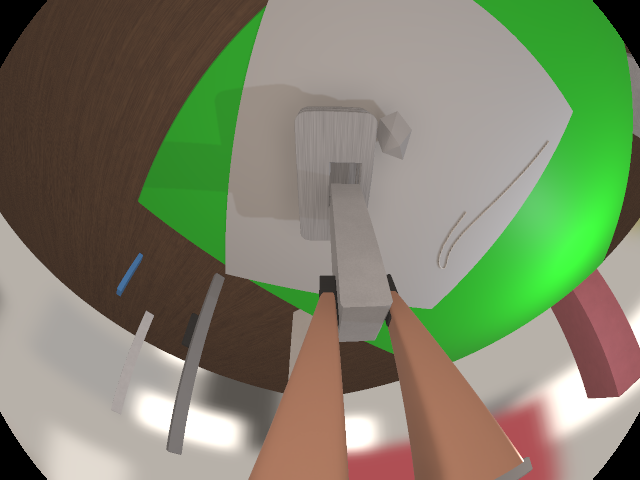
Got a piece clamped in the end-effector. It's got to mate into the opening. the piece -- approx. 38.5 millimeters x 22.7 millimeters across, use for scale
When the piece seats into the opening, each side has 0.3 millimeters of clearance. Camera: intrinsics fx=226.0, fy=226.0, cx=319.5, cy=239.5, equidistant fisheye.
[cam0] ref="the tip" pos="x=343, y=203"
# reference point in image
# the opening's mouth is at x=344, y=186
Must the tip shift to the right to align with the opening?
yes

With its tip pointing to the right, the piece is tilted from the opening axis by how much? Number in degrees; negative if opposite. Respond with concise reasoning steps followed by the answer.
Tip at x=343, y=203
50 mm back along its center line: x=350, y=243
If it were straight, that would be at x=350, y=243
The difference has a component of 0.0 px to the right
At about 1.51 px/mm, that's 0.0 / 1.51 = 0.0 mm
Its rear end leans asin(0.0 / 50) = 0° that way
Answer: 0

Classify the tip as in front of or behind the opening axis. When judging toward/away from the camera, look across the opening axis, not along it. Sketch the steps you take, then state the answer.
Tip at x=343, y=203, opening at x=344, y=186
Gap along the axis ≈ 2.6 mm
Pushed straight in, it lands at x=343, y=202
Its miss has a component of 15.7 px away from the viewer
Scale that way ≈ 1.05 px/mm
Offset = 15.7 / 1.05 = 15.0 mm
Answer: behind

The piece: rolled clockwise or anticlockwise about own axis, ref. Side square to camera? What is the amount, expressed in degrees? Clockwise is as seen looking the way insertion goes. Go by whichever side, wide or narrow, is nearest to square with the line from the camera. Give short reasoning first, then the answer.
Across its tip, its midline runs from x=331, y=203 to x=355, y=203
Square to the camera, that would run from x=331, y=205 to x=355, y=201
So it's rolled about 11° clockwise
Answer: clockwise, 11 degrees
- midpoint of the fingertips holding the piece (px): x=355, y=279
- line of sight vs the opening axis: 27 degrees
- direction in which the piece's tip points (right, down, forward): [0.00, -0.65, 0.76]
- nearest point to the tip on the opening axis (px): x=344, y=187
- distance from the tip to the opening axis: 15.3 mm
